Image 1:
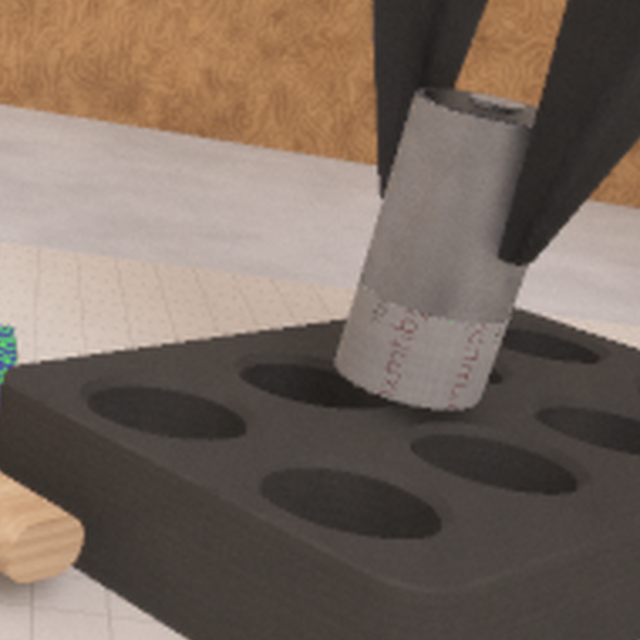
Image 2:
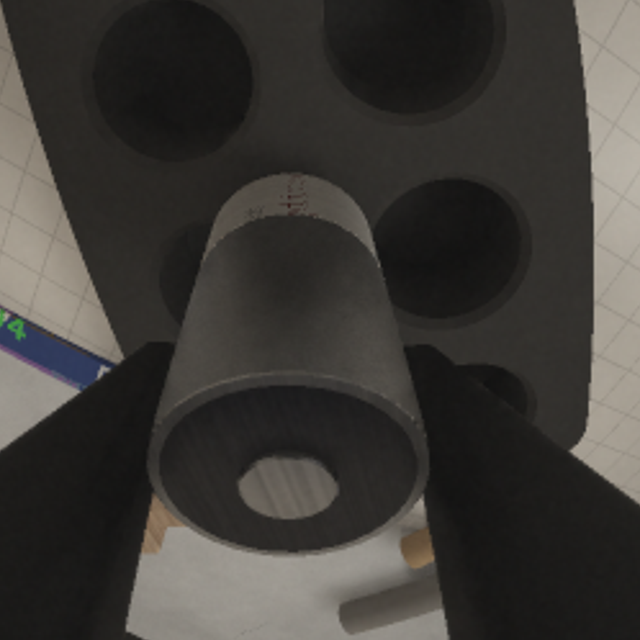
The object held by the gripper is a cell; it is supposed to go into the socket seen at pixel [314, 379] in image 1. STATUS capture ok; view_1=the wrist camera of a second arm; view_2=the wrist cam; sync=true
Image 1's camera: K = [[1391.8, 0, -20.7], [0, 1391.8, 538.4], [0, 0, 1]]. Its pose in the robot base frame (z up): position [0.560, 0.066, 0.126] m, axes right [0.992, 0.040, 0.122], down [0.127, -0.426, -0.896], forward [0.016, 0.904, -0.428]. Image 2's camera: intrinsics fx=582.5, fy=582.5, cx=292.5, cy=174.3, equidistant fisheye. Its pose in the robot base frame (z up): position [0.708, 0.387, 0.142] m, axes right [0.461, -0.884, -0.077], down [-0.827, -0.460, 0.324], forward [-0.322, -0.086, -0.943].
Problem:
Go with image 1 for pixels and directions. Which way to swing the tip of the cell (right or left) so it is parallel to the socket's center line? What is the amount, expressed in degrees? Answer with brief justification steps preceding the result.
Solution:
Tip at (406, 379)
50 mm back along its center line: (478, 160)
If it were straight, that would be at (466, 156)
The difference has a component of 12.8 px right
At about 4.95 px/mm, that's 12.8 / 4.95 = 2.6 mm
Its back end leans asin(2.6 / 50) = 3° that way, so its tip points left
Final answer: Right, 3°
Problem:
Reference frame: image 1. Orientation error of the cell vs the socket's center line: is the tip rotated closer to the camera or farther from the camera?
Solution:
Farther
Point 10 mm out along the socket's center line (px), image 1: (324, 338)
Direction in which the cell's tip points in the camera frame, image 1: [-0.15, 0.86, 0.49]
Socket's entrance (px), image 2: (230, 294)
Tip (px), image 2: (290, 249)
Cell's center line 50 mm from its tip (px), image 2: (288, 419)
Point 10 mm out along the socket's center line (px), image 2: (221, 319)
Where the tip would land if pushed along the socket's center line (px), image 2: (292, 239)
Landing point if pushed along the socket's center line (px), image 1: (401, 398)
